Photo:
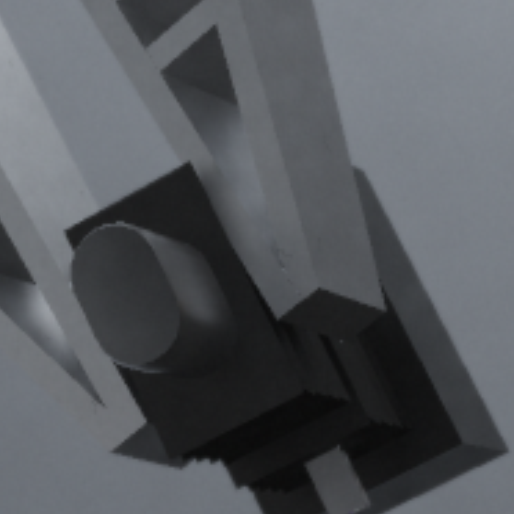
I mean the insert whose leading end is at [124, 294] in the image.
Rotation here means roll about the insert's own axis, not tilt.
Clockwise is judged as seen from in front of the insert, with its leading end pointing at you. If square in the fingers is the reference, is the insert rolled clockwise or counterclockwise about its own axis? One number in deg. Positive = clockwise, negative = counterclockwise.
+8
